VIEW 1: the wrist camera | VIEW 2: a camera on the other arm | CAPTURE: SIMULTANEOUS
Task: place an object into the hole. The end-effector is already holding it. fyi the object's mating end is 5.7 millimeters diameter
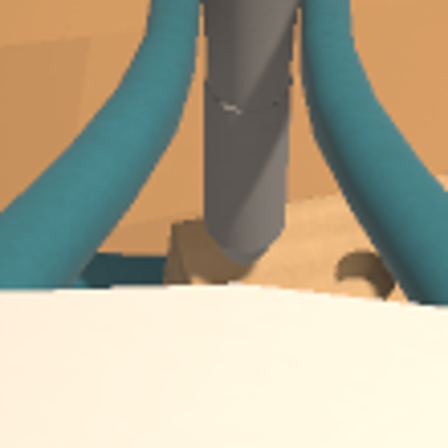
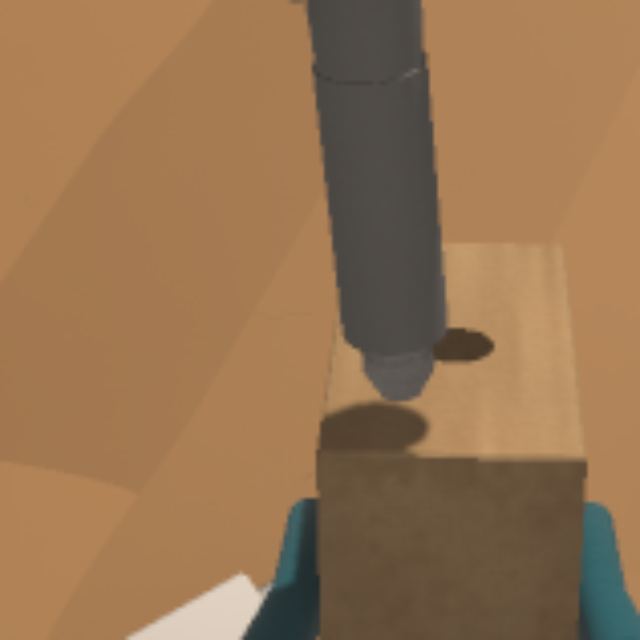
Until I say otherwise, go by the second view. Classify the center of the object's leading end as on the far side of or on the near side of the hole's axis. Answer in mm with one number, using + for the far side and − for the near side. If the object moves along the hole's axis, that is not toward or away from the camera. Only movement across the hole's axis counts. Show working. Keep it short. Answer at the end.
The second view: tip at (401, 389), hole at (456, 345)
The first view: tip at (243, 251), hole at (365, 277)
Let g be the gap along the axis, d the offset away from the second view's camera, and s the offset to the right in the second view
s ≈ -4.5 mm
In the second view it looks -3.6 mm out along the axis: 0.89 g + 0.46 d + 0.01 s = -3.6
In the first view it looks -12.7 mm across the axis (right is positive): 0.84 d + 0.55 s = -12.7
Solving: g = 2.3 mm, d = -12.2 mm
So: -12.2

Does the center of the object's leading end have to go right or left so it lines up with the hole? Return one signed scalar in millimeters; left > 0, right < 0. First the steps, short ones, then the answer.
Tip at (401, 389), hole at (456, 345)
Gap along the axis ≈ 2.4 mm
Pushed straight in, it lands at (401, 415)
Its miss has a component of 54.2 px left
Scale that way ≈ 12.13 px/mm
Offset = 54.2 / 12.13 = 4.5 mm
So: -4.5

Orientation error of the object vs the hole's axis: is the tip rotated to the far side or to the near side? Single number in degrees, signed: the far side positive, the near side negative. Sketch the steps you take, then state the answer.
If it were straight, the object would be seen about 61° from end-on
It's seen about 57° from end-on
Its rear end leans 61 - 57 = 4° to the near side, so its tip points to the far side
So: +4

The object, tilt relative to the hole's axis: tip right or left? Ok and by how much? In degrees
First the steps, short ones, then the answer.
Tip at (401, 389)
30 mm back along its center line: (366, 32)
If it were straight, that would be at (401, 21)
The difference has a component of 34.2 px left
At about 14.13 px/mm, that's 34.2 / 14.13 = 2.4 mm
Its rear end leans asin(2.4 / 30) = 5° that way, so its tip points right
So: 5° right
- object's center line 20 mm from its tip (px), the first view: (247, 130)
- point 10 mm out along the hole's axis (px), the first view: (380, 225)
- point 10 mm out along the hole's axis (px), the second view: (458, 238)
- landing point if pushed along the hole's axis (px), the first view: (241, 263)

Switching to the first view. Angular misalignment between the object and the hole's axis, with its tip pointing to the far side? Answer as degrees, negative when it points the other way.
-2

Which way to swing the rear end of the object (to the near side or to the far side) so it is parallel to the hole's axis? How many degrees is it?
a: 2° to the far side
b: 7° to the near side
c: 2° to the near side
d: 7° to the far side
c
